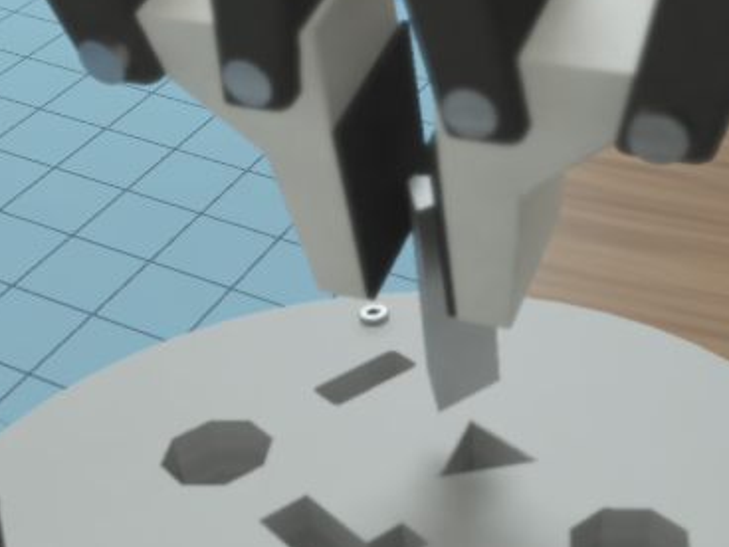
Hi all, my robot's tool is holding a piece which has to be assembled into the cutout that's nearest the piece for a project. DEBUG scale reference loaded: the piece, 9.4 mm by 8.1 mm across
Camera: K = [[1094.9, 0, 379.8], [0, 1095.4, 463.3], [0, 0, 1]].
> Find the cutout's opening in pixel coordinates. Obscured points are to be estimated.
(481, 451)

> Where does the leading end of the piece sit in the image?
(455, 387)

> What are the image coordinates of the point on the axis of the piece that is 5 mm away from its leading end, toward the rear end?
(451, 351)

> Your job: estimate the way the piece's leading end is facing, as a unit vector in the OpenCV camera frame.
[0.12, 0.79, 0.60]

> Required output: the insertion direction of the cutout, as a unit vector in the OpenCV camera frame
[0.10, 0.79, 0.61]

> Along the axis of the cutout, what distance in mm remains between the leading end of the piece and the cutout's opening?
7.5 mm

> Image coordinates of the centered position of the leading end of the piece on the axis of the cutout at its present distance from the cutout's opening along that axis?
(479, 400)

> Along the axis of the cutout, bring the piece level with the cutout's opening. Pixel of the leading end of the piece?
(458, 438)

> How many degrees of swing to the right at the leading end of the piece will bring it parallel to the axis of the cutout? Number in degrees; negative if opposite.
-1.1

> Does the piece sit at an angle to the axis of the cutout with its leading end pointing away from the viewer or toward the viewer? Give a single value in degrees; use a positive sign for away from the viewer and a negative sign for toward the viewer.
-0.5

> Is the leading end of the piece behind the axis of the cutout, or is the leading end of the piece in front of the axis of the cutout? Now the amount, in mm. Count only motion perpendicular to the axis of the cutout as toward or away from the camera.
Behind, 3.0 mm

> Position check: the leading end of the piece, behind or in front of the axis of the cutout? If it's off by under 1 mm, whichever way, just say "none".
Behind

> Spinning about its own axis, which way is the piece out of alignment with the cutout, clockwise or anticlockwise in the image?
It's out anticlockwise.

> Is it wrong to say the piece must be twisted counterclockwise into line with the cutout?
Yes
